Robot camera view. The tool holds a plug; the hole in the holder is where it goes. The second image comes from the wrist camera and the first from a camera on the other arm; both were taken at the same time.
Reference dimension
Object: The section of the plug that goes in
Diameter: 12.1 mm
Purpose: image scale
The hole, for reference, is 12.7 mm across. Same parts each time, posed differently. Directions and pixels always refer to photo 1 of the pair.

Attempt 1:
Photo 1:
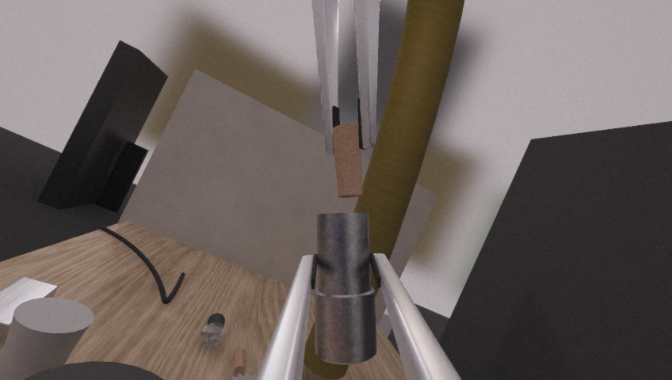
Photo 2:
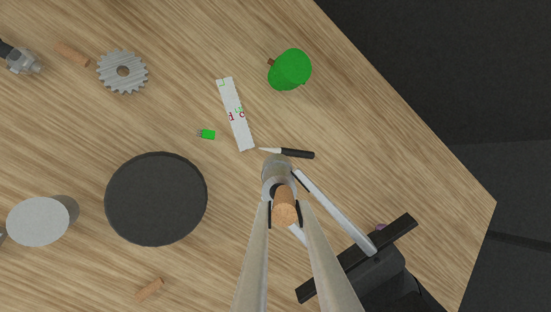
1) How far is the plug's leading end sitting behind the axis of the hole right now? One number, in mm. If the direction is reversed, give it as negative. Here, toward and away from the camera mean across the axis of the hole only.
0.4
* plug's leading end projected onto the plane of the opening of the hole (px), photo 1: [350, 213]

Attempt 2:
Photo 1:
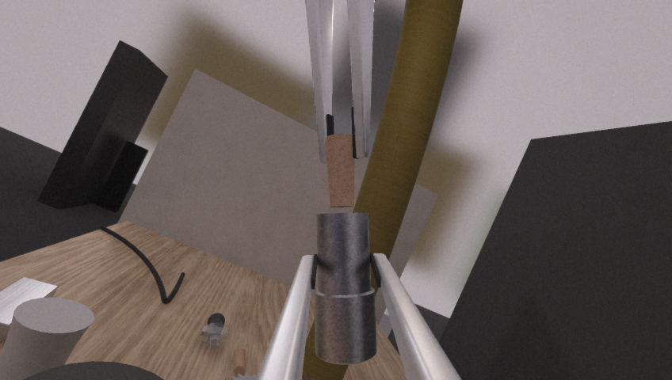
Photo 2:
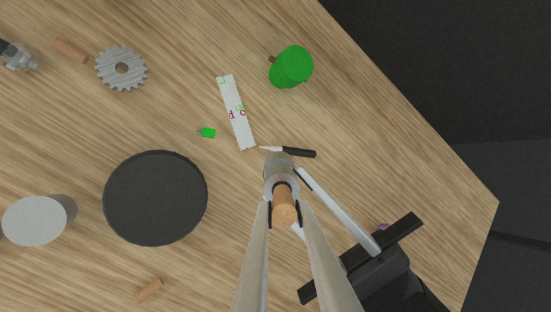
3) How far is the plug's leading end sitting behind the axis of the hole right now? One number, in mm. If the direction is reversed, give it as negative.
0.0
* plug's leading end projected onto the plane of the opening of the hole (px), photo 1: [342, 213]

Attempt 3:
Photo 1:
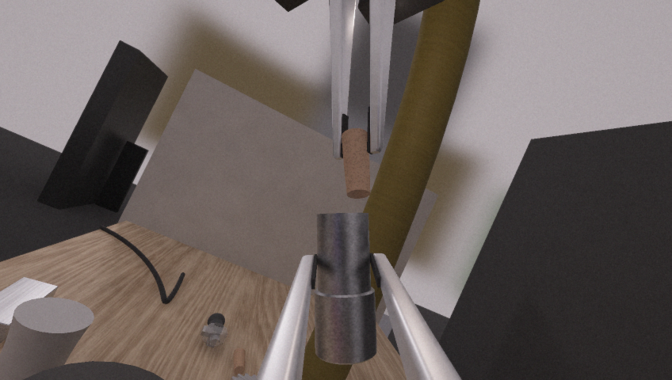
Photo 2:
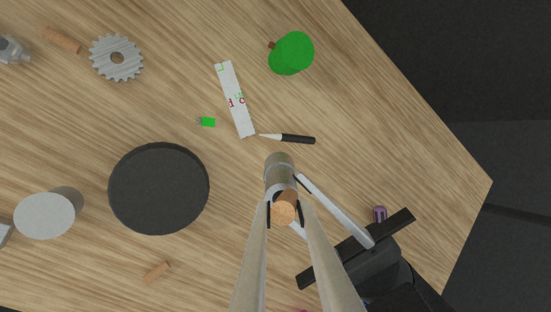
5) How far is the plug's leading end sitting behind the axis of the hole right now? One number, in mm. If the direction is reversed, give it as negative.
2.7
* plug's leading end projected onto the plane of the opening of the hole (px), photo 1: [359, 213]
